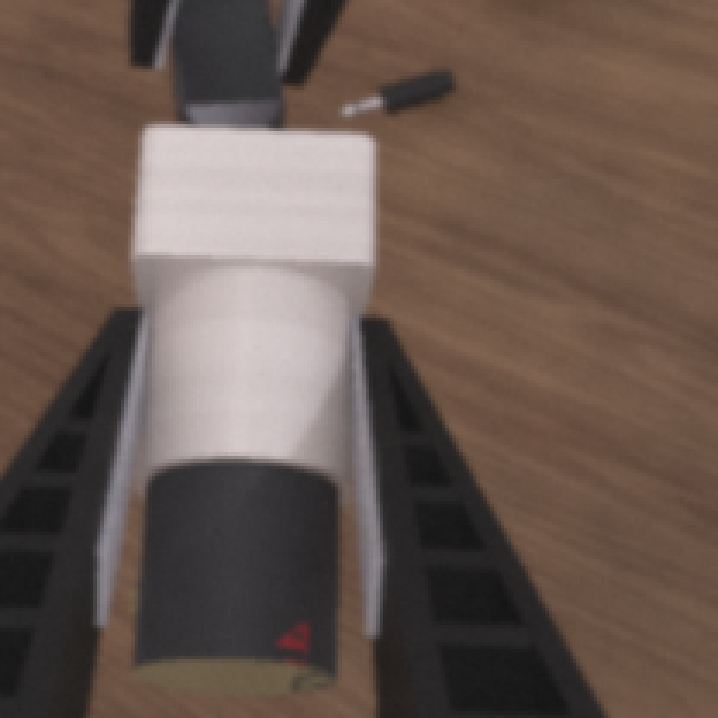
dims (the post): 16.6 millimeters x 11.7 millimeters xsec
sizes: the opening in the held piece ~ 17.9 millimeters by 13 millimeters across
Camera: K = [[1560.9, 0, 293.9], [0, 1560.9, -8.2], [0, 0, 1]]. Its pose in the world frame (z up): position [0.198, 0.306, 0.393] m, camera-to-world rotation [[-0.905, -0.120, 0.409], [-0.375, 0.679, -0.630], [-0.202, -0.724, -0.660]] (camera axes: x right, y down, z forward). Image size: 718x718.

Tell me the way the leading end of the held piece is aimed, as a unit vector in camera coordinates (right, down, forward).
[0.03, -0.86, 0.52]
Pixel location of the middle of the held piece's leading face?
[256, 186]
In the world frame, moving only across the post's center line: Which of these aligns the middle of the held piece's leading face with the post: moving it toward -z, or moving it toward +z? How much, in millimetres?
-z, 4.5 mm
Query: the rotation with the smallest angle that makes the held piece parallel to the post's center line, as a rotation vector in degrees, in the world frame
[11, 7, 11]
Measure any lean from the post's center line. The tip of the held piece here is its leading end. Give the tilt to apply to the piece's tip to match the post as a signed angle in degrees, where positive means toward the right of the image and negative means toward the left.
-9°
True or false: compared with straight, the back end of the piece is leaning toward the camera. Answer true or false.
false
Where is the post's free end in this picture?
[234, 166]
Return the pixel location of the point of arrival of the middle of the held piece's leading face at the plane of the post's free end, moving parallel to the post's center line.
[250, 135]
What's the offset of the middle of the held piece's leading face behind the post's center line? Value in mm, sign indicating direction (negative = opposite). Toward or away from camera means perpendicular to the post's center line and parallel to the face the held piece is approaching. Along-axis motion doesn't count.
-4.8
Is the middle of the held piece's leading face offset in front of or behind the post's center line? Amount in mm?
In front, 4.8 mm
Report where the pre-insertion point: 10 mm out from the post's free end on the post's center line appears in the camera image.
[242, 238]
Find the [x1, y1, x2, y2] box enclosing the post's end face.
[191, 120, 276, 210]
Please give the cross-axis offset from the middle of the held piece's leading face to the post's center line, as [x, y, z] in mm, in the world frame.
[2.6, 1.2, -4.5]
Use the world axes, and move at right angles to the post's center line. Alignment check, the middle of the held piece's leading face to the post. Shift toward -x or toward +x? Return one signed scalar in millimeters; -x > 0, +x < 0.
-2.6
